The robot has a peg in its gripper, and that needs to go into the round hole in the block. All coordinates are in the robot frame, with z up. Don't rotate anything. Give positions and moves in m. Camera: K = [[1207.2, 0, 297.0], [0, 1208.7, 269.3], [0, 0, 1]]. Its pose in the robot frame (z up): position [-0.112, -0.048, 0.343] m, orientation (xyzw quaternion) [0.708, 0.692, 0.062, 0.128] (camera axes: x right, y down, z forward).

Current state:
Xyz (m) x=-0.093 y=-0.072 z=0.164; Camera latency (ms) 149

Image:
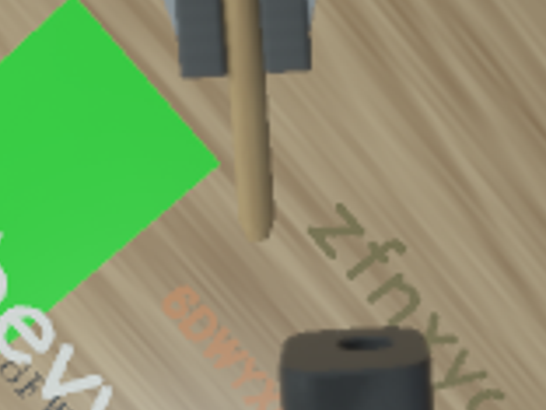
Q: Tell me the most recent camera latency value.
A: 149 ms
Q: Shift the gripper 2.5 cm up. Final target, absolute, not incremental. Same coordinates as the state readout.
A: x=-0.093 y=-0.072 z=0.189
